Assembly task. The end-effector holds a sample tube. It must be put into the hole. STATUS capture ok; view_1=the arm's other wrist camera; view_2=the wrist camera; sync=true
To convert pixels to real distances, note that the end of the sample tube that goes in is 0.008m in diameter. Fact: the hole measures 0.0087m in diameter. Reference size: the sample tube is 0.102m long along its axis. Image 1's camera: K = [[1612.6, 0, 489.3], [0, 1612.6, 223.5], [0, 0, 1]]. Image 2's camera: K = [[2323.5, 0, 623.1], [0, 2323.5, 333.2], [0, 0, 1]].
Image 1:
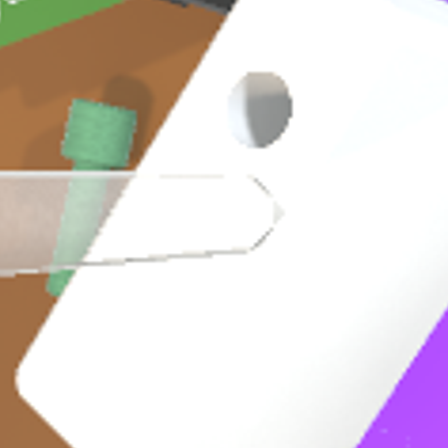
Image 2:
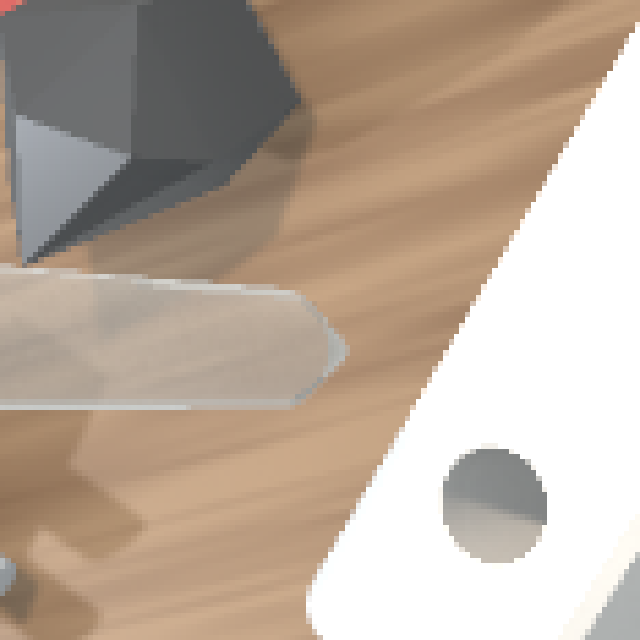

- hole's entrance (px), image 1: (258, 109)
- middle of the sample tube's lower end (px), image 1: (275, 211)
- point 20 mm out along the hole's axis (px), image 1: (144, 81)
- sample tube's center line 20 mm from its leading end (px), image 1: (161, 216)
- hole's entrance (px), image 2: (493, 505)
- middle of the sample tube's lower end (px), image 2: (334, 351)
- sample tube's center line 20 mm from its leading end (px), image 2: (164, 344)
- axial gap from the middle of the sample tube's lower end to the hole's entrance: 8 mm
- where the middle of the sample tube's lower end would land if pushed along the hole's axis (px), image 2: (390, 342)
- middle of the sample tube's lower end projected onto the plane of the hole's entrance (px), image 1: (317, 217)

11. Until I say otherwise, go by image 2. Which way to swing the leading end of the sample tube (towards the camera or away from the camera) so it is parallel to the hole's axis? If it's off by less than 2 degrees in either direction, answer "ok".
ok

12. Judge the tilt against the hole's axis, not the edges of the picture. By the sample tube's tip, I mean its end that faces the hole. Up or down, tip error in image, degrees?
Down 6°

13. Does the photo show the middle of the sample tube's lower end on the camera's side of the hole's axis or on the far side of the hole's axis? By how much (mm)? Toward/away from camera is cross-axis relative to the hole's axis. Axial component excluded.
5 mm to the far side
